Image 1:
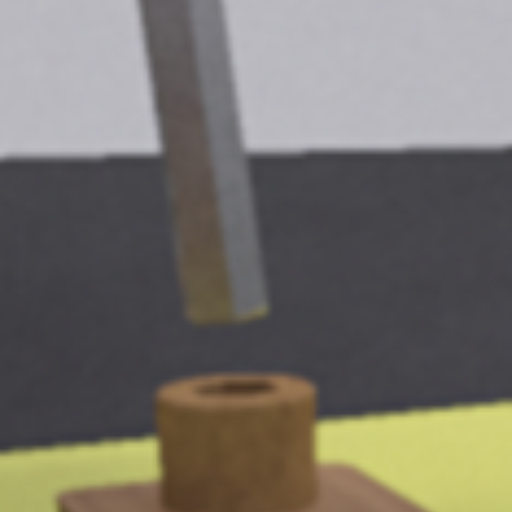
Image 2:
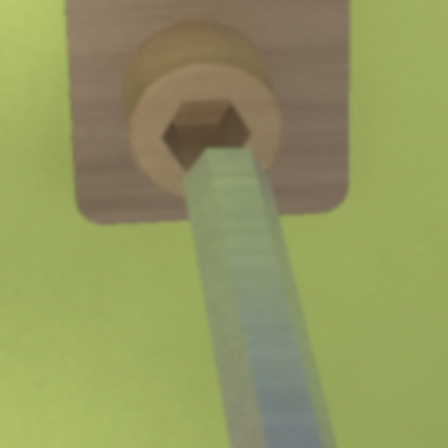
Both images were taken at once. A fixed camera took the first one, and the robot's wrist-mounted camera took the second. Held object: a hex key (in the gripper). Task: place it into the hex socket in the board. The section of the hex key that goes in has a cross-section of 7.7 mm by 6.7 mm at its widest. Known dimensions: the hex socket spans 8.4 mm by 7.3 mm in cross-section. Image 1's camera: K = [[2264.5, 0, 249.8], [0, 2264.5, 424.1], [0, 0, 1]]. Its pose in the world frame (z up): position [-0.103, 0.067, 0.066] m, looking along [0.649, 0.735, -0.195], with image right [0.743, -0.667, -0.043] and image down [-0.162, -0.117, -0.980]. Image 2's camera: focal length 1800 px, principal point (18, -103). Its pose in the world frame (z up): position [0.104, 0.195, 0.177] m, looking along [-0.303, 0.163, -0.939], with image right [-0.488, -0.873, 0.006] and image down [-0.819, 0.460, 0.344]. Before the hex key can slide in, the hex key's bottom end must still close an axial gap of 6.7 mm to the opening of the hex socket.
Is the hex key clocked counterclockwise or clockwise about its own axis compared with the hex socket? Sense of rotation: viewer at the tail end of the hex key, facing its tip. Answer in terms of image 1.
clockwise

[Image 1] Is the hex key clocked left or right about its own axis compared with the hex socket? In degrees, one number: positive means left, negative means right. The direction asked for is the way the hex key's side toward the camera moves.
3.3

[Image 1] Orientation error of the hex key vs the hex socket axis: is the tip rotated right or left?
right

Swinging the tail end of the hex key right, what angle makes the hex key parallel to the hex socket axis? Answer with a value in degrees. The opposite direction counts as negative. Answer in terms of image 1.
5.7

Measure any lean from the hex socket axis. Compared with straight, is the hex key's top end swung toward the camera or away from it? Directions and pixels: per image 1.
The top end is swung toward the camera.

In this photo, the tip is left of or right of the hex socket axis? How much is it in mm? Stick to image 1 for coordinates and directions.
0 mm

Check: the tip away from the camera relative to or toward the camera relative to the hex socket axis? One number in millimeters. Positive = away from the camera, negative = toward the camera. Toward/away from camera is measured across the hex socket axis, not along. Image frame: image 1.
-1
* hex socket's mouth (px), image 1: (234, 388)
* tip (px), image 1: (226, 316)
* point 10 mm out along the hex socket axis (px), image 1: (229, 277)
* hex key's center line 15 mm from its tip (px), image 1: (201, 147)
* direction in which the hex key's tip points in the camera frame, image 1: [0.14, 0.96, 0.23]
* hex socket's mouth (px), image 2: (206, 135)
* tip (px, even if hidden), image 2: (225, 177)
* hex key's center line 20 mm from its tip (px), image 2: (257, 323)
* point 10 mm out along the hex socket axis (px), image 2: (218, 189)
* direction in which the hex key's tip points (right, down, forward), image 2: [-0.02, -0.44, 0.90]
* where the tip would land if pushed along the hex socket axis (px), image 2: (217, 141)
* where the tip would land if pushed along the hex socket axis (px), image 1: (230, 391)

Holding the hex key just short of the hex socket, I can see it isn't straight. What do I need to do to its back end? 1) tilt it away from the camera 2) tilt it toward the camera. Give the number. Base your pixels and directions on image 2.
2

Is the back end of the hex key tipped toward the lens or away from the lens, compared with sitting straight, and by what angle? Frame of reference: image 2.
Away from the lens, 6.0°

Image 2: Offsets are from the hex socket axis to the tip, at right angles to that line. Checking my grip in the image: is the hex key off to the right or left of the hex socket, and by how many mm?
Right, 1 mm

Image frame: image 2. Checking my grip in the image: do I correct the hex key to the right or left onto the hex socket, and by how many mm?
Left, 1 mm
